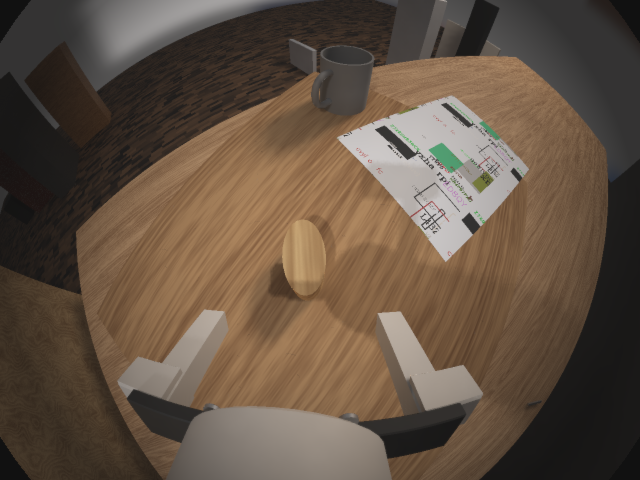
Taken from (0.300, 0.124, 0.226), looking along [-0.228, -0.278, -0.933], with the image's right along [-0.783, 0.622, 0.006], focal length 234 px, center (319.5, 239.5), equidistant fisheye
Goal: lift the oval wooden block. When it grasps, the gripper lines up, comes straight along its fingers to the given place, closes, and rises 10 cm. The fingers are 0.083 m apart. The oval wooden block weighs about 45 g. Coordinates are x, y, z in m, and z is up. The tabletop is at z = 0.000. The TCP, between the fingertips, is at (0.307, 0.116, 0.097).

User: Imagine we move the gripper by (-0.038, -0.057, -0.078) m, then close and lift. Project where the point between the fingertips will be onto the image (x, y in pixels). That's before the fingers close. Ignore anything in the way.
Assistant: (302, 249)

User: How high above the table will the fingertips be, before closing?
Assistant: 0.019 m

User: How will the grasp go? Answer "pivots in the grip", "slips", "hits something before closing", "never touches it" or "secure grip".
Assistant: secure grip

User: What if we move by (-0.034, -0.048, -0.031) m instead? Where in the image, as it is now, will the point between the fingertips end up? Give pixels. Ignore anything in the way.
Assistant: (300, 241)

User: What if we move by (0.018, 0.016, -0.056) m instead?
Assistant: (300, 353)

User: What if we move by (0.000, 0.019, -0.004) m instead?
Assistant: (321, 349)

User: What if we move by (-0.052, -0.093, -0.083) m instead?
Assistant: (291, 216)
